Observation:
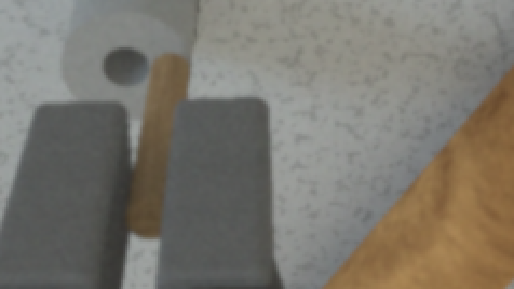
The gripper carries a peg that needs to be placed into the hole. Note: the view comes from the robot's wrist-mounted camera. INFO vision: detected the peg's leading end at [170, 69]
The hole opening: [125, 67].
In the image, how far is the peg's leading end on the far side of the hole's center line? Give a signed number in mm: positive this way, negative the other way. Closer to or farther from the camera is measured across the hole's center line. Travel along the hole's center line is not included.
-0.8
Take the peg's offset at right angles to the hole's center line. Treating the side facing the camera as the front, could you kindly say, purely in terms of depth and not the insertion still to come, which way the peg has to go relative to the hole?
Toward the back
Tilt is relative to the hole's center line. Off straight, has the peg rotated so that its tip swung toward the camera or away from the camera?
Away from the camera
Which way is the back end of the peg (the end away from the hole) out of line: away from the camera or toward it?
Toward it
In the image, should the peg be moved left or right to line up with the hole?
Left
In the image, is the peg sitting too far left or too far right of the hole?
Right
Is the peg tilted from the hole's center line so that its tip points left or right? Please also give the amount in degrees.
Right, 1.2°
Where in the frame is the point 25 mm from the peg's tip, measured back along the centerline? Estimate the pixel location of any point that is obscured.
[152, 199]
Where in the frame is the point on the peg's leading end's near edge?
[173, 51]
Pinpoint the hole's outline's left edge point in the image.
[102, 64]
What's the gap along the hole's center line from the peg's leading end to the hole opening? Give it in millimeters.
0.4 mm
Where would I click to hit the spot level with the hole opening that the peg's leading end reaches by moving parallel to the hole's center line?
[171, 67]
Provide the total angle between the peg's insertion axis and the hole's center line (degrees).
6.8°
